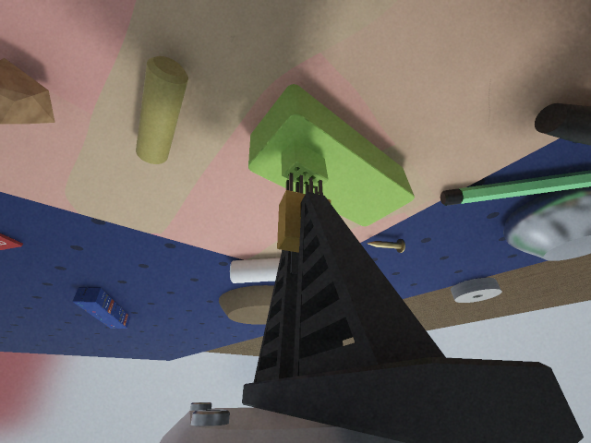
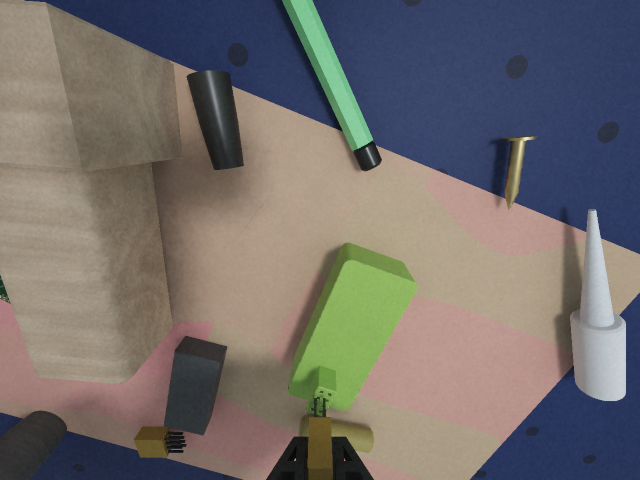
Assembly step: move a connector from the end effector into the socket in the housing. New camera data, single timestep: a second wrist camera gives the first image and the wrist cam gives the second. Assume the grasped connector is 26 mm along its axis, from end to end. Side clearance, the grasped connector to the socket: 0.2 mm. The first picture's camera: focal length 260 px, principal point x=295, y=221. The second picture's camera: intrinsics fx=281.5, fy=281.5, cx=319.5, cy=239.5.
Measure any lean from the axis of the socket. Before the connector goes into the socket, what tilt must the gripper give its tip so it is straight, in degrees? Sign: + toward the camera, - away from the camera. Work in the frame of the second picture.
-2°
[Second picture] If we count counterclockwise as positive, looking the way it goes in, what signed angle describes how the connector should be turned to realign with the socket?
-20°
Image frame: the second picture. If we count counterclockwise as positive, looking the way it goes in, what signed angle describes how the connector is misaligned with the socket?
20°
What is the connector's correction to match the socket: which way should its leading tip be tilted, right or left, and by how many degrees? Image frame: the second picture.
Right, 2 degrees
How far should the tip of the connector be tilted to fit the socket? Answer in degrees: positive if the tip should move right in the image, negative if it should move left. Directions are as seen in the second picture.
+2°
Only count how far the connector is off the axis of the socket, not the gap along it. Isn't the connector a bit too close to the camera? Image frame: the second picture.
No
